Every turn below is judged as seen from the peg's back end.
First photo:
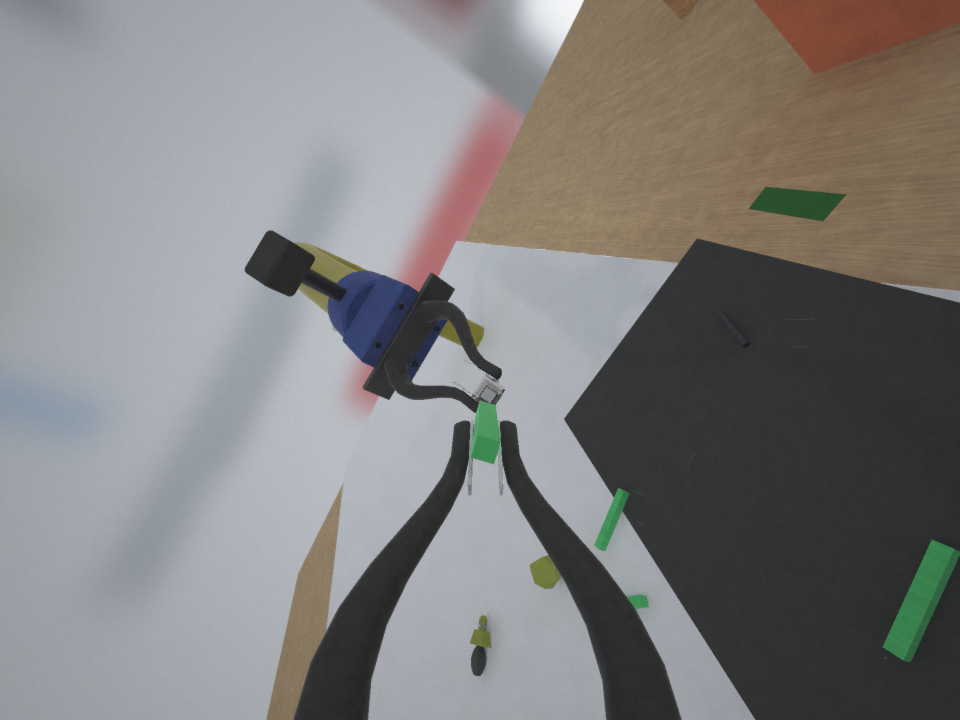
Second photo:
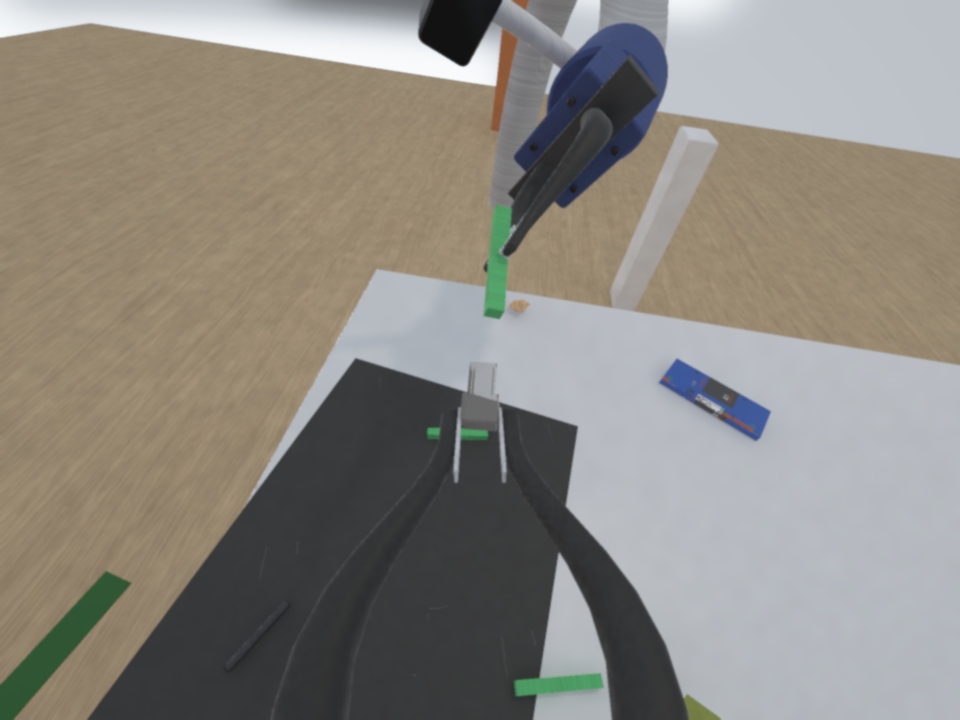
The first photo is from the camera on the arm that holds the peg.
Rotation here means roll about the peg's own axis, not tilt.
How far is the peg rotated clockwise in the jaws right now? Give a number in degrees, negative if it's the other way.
+17

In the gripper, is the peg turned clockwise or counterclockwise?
clockwise
